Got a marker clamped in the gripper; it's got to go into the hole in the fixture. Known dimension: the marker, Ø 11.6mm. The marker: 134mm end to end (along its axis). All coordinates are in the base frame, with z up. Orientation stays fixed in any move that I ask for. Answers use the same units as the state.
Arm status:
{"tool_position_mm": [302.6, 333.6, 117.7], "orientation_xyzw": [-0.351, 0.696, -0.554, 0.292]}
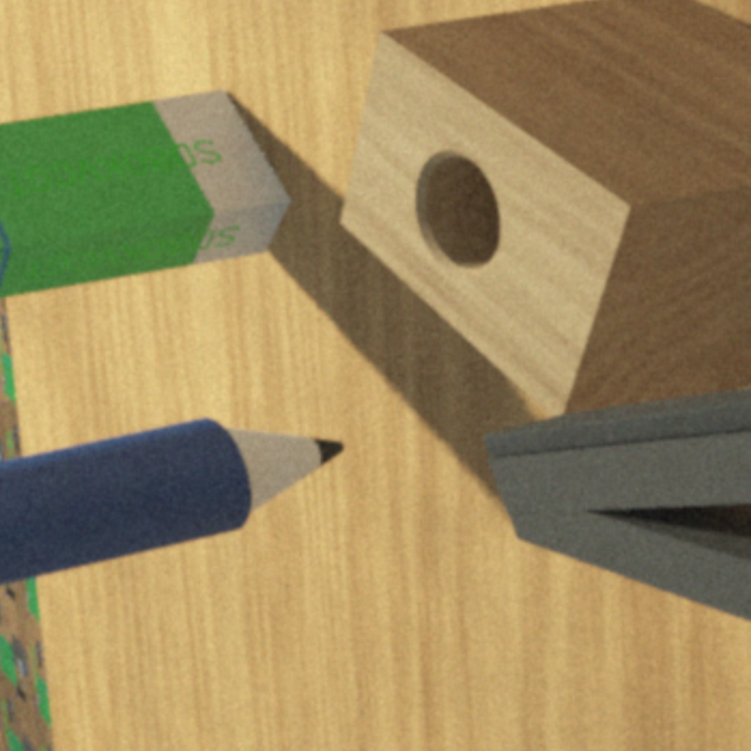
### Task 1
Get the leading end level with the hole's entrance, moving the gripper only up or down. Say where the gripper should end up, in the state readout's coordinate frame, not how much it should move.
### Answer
[302.6, 333.6, 93.0]
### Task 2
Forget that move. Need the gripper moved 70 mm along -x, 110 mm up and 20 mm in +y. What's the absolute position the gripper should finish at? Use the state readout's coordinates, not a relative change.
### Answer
[232.6, 353.6, 227.7]
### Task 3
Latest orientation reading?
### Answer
[-0.351, 0.696, -0.554, 0.292]
